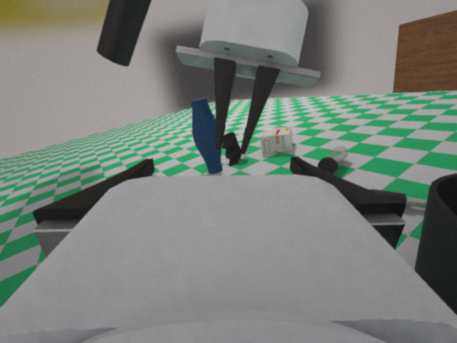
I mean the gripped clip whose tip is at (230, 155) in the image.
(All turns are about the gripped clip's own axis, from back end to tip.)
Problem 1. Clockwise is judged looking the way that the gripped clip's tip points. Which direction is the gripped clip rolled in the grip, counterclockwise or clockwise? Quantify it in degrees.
31° clockwise
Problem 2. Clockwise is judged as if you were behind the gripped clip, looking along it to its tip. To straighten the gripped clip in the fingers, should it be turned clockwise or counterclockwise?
counterclockwise
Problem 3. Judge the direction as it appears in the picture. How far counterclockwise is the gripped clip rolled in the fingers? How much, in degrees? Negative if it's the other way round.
31
